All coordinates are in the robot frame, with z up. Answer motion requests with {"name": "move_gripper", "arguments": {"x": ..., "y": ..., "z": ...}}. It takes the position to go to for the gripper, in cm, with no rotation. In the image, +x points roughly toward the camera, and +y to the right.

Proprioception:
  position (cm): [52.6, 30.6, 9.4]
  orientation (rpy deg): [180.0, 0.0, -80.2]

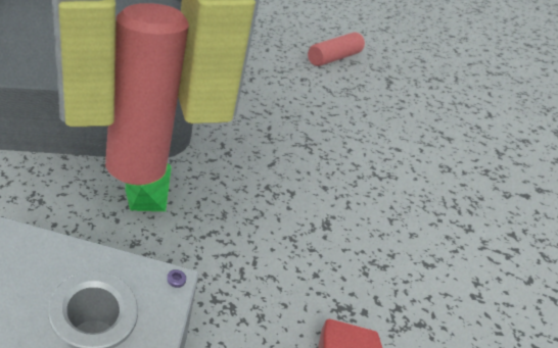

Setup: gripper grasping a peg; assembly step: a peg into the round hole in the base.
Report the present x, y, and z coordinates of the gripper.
[52.6, 30.6, 9.4]
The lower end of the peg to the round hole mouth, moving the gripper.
{"name": "move_gripper", "arguments": {"x": 53.6, "y": 29.7, "z": 5.4}}
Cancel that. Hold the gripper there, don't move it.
{"name": "move_gripper", "arguments": {"x": 52.6, "y": 30.6, "z": 9.4}}
